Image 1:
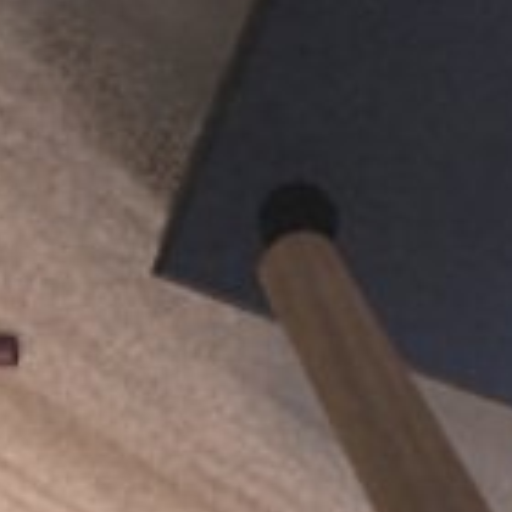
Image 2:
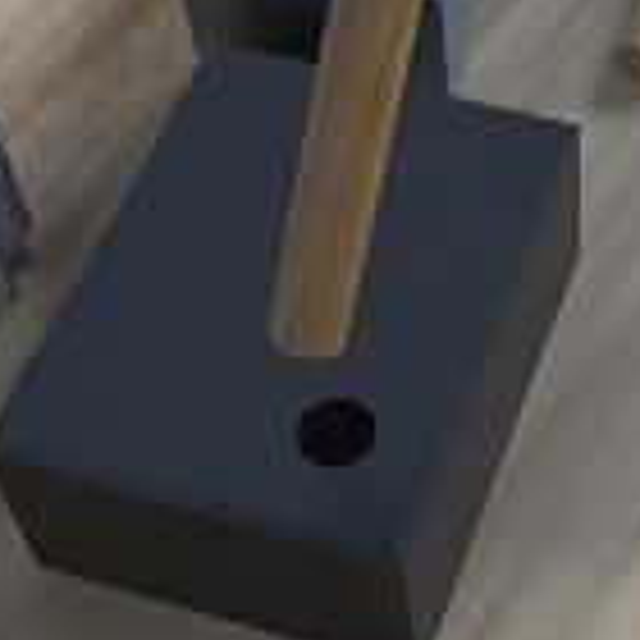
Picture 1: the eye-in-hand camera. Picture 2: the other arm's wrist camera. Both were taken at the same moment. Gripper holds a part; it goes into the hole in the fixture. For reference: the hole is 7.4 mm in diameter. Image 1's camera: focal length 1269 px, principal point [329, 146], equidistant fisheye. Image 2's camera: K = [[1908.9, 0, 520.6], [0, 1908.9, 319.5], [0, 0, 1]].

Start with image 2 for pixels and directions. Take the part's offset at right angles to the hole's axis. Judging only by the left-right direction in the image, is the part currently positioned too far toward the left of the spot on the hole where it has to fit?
Yes
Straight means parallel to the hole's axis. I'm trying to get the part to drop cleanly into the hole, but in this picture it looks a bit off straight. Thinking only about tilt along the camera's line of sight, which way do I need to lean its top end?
Toward the camera
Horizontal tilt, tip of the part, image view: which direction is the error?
Left
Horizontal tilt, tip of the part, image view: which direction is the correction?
Right
